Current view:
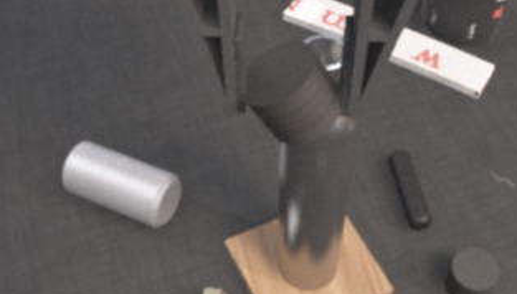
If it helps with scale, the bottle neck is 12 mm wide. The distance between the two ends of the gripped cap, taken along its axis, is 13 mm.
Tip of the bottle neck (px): [324, 51]
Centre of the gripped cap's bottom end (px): [307, 112]
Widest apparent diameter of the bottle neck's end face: 50 px
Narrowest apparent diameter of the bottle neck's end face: 33 px
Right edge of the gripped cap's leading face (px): [344, 101]
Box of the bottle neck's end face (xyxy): [299, 34, 349, 68]
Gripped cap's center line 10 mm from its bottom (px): [284, 82]
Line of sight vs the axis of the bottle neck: 47 degrees
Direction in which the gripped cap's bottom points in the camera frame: [0.48, 0.44, 0.76]
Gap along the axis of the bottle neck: 5.7 mm
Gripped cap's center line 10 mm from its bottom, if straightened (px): [309, 79]
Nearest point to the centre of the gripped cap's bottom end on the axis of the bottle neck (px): [325, 33]

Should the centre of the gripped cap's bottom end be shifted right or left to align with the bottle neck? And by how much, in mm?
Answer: 2.9 mm right

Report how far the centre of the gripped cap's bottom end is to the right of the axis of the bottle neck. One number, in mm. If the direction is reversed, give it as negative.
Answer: -2.9

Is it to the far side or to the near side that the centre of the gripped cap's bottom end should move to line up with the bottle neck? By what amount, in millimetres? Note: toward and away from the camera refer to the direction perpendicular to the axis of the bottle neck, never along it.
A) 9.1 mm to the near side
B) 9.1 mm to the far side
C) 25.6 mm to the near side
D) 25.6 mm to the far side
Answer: D

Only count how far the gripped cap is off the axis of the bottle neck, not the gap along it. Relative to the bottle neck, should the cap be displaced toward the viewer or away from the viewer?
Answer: Away from the viewer

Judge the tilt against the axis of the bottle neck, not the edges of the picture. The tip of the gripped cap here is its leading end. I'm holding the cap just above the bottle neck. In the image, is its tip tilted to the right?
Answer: Yes

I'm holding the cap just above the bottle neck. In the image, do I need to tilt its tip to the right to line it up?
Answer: No
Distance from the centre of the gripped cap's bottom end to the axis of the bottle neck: 25.8 mm
